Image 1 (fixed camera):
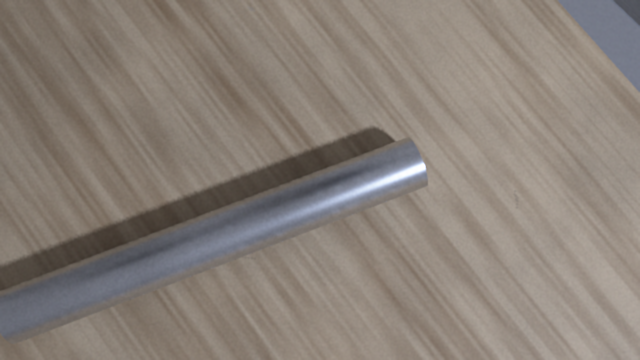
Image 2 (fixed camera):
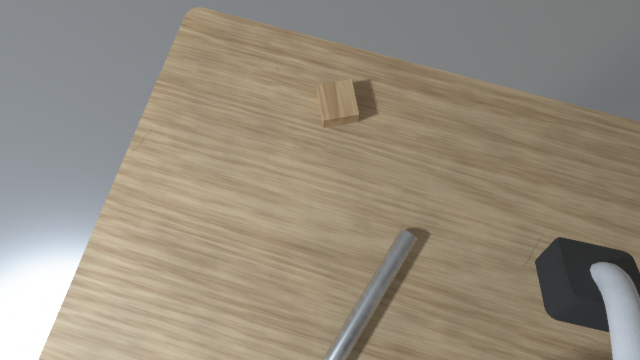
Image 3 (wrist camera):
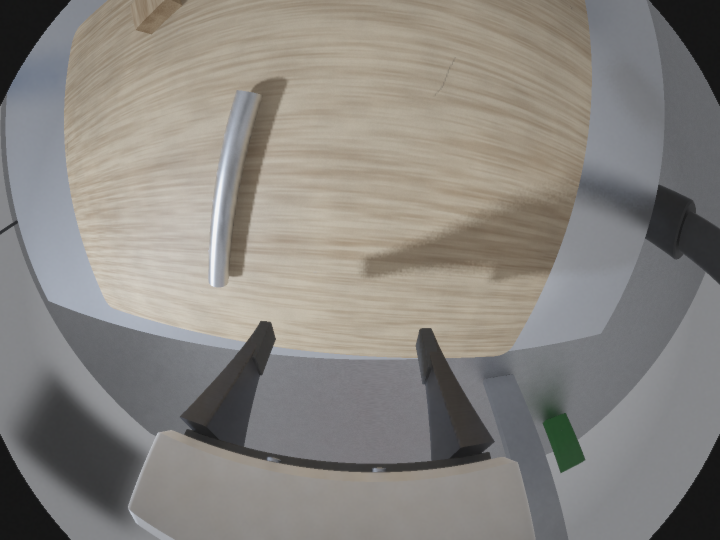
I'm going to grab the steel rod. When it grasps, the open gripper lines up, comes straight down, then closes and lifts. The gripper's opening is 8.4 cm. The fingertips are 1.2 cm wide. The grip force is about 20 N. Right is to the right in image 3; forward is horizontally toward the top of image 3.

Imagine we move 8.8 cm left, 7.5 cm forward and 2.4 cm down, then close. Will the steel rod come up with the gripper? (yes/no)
no
